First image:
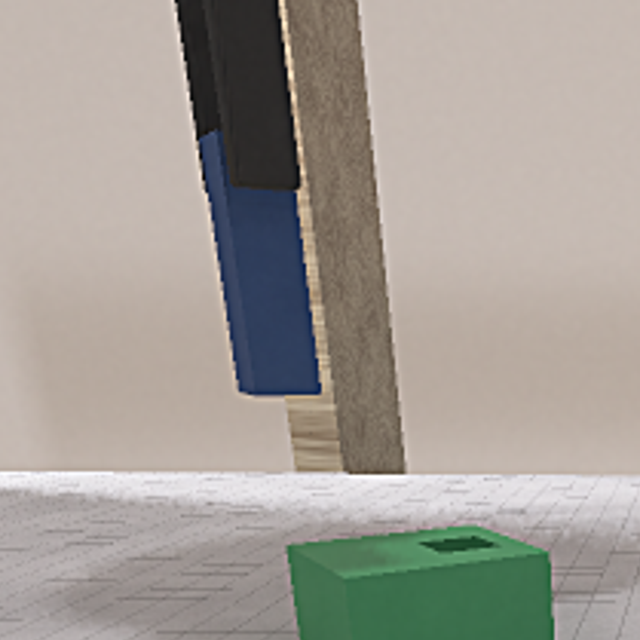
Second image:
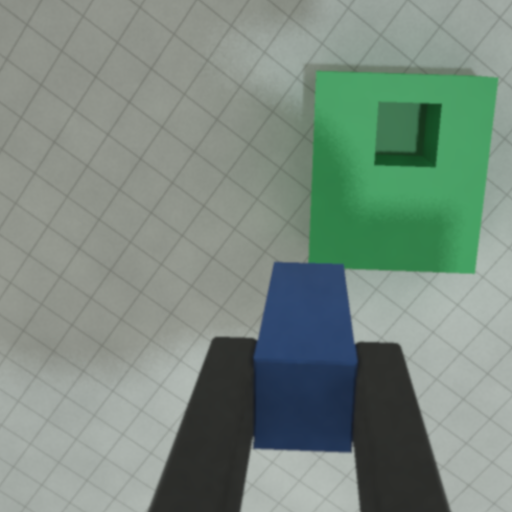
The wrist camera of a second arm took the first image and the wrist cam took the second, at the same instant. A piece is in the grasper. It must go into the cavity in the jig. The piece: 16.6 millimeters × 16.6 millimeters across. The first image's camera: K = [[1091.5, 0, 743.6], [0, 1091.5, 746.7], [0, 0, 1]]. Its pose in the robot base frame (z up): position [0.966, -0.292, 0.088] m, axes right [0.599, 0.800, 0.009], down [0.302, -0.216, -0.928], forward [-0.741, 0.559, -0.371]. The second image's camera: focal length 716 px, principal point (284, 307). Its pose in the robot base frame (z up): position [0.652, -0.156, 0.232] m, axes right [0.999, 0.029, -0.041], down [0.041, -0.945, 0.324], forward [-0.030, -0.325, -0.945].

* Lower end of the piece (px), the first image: (280, 393)
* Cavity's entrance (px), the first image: (459, 544)
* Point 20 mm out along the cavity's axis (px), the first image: (452, 470)
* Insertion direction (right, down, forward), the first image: [-0.01, 0.93, 0.37]
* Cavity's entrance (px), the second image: (407, 135)
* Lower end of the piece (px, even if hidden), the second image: (307, 295)
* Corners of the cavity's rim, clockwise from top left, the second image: (378, 101), (442, 103), (435, 167), (374, 165)
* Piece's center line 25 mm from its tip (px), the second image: (306, 332)
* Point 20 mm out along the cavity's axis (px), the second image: (417, 142)
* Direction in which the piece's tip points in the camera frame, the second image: [0.04, -0.32, 0.95]
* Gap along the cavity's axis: 39 mm
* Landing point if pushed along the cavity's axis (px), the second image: (309, 254)
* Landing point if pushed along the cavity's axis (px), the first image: (301, 543)
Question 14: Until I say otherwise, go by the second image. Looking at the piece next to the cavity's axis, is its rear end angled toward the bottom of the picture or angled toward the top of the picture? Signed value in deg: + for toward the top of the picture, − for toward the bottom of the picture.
0
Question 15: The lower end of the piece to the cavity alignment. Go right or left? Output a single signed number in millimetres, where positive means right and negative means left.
27
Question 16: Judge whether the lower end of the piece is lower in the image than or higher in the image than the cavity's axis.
Lower
